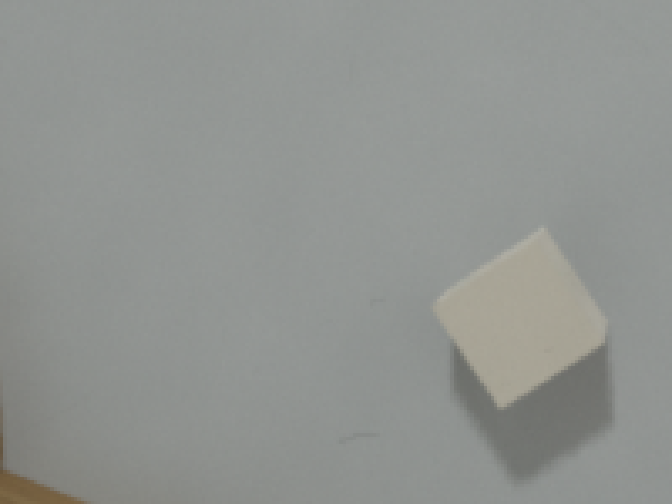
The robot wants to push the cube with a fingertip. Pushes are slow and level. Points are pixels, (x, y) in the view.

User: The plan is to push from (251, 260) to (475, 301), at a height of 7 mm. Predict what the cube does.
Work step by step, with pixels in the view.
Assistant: In the view, it goes mostly right.
The center of mass is at (523, 315). Projected to the push's height, it's at (525, 311).
The push's line passes through the center of mass.
Pushing right, through the center of mass, slides it with almost no turn.
Answer: It slides along with almost no turn.
